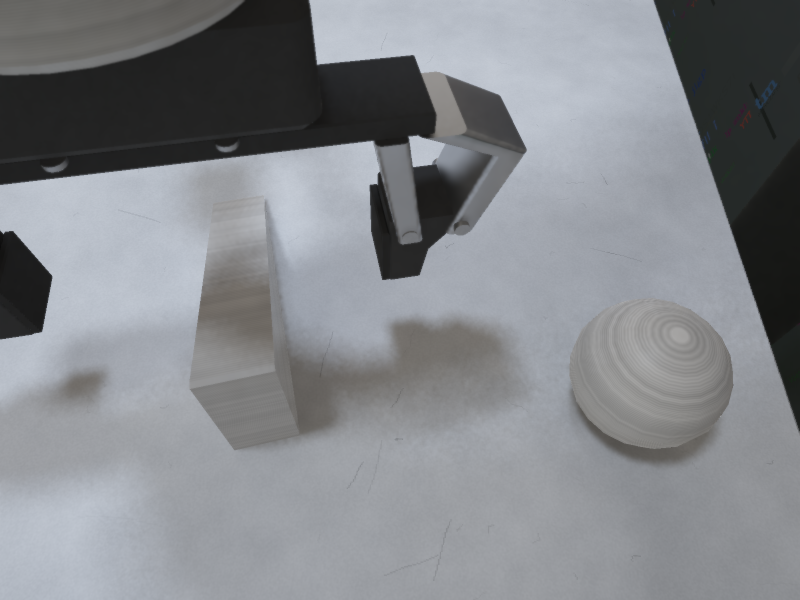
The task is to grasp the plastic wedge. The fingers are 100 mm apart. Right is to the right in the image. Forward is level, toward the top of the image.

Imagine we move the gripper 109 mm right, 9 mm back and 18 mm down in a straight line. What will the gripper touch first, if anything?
The plastic wedge
